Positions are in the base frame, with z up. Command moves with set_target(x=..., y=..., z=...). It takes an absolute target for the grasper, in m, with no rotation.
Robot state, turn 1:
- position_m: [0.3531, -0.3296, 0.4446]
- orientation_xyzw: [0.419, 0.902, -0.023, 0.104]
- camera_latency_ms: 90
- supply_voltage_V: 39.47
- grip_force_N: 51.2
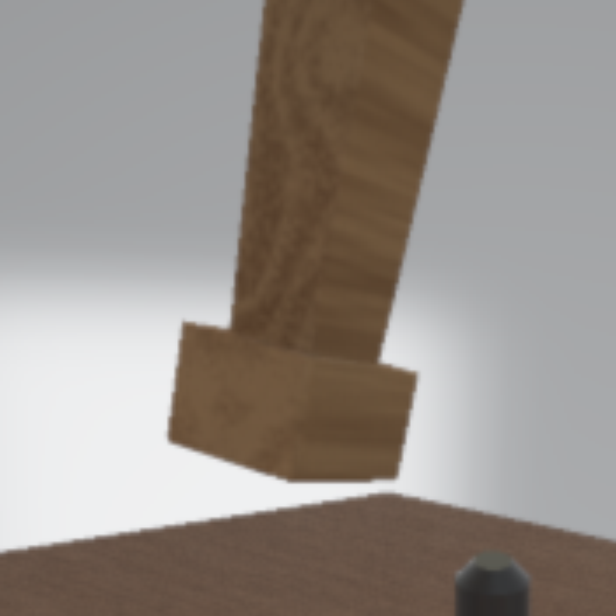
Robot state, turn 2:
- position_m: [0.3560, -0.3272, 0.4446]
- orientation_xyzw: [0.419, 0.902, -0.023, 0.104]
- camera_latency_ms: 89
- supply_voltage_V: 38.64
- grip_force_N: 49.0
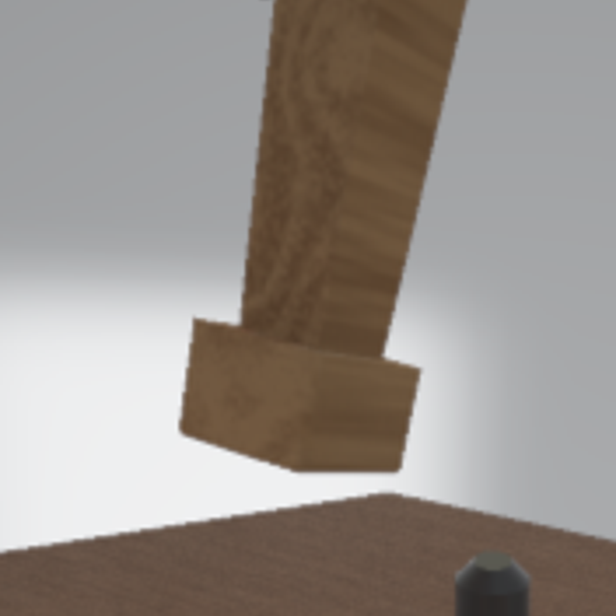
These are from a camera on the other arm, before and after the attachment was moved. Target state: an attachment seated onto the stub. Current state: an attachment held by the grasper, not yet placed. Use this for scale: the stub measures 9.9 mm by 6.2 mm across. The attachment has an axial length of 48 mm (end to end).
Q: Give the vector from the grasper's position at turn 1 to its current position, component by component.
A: [0.0029, 0.0024, 0.0000]
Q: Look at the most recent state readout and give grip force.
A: 49.0 N
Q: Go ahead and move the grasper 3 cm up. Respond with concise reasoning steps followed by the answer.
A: Now at [0.3560, -0.3272, 0.4446]
Move by [0.0000, 0.0000, 0.0300]
x: 0.3560 + 0.0000 = 0.3560
y: -0.3272 + 0.0000 = -0.3272
z: 0.4446 + 0.0300 = 0.4746
Answer: set_target(x=0.3560, y=-0.3272, z=0.4746)
